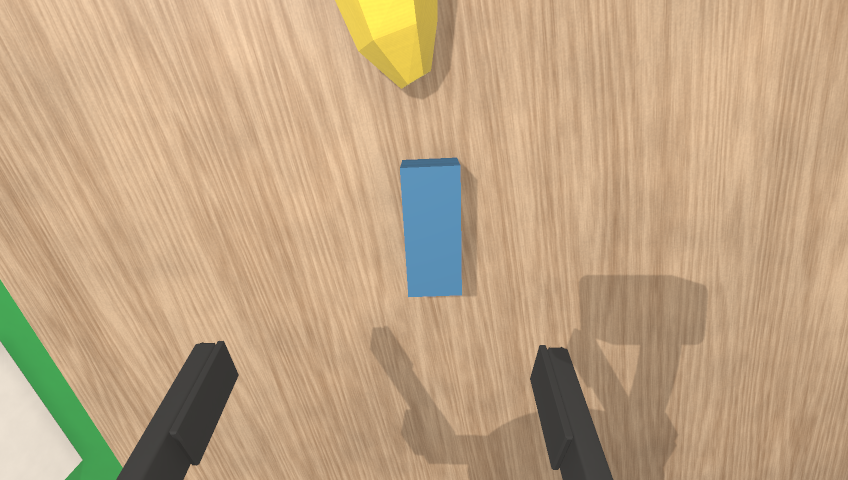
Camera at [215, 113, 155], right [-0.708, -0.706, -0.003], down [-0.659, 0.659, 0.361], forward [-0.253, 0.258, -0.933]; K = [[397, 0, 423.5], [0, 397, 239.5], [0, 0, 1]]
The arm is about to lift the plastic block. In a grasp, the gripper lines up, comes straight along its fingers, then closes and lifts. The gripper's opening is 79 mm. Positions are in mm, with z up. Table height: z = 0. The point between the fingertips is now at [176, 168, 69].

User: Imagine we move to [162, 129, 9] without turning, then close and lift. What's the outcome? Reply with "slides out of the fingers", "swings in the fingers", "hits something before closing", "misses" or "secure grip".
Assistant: secure grip

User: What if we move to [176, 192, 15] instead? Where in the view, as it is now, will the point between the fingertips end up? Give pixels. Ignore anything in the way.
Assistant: [355, 308]

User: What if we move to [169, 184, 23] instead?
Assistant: [378, 318]

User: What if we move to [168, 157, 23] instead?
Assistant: [429, 275]

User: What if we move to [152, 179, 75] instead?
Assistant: [416, 447]
